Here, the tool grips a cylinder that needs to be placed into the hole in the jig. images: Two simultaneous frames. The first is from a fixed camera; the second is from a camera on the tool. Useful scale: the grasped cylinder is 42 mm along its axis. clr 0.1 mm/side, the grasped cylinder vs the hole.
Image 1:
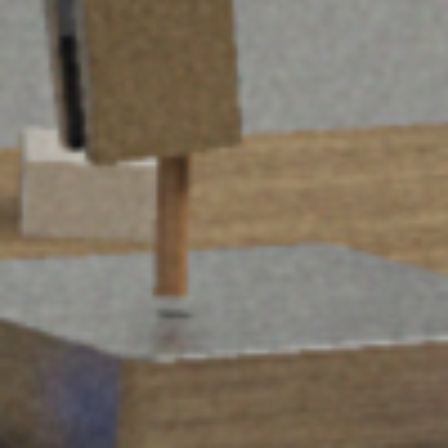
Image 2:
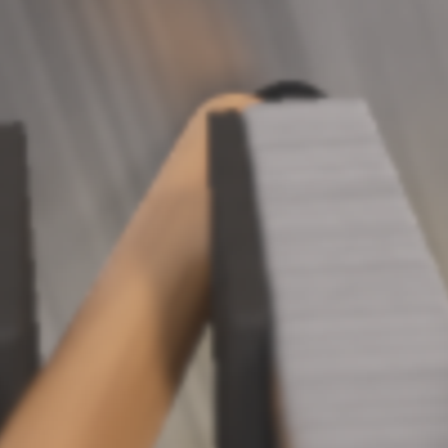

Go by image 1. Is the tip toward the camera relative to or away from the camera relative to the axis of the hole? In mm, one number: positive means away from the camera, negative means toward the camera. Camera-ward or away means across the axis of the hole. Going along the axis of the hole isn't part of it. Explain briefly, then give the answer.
Image 1: tip at [170, 297], hole at [173, 314]
Image 2: tip at [235, 144], hole at [287, 132]
Let g be the gap along the axis, d the offset away from image 1's camera, and s the offset to the right in image 1
s ≈ -0.6 mm
In image 1 it looks 2.1 mm out along the axis: 0.98 g + 0.18 d = 2.1
In image 2 it looks -2.3 mm across the axis (right is positive): -0.86 d + 0.52 s = -2.3
Solving: g = 1.7 mm, d = 2.3 mm
Answer: 2.3
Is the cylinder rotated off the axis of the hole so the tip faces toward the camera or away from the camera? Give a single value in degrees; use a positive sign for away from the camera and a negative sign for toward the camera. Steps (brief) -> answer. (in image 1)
If it were straight, the cylinder would be seen about 80° from end-on
It's seen about 91° from end-on
Its tail end leans 91 - 80 = 11° away from the camera, so its tip points toward the camera
Answer: -11
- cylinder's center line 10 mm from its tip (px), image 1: [172, 219]
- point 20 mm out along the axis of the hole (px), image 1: [182, 158]
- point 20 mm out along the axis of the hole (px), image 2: [327, 289]
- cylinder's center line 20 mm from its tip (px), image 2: [159, 289]
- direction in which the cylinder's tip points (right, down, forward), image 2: [0.22, -0.44, 0.87]
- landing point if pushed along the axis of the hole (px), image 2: [233, 132]
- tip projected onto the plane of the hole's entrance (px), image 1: [169, 311]
